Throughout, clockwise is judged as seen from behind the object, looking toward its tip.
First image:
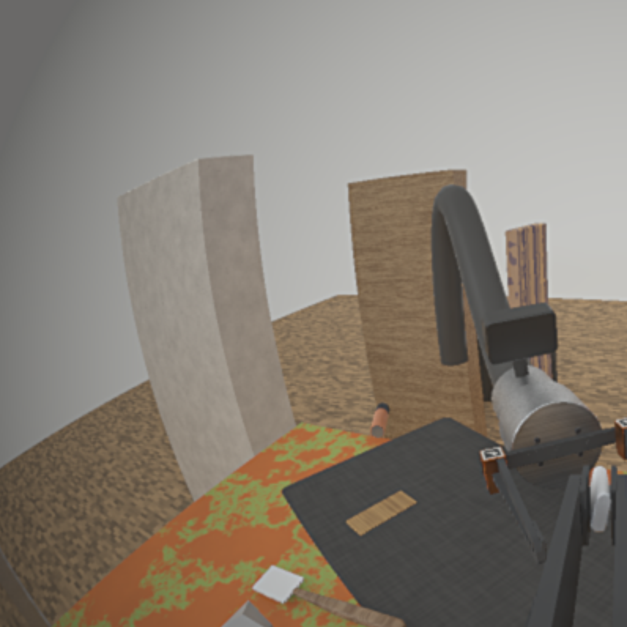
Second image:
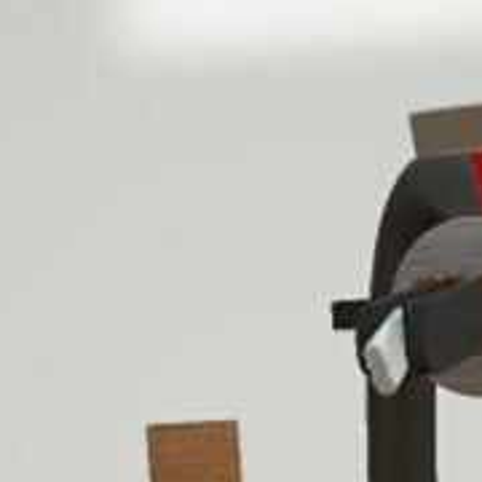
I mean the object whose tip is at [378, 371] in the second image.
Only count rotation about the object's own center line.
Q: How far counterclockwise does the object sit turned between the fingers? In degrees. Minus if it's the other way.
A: -13
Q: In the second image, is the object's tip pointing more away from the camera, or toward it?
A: Toward
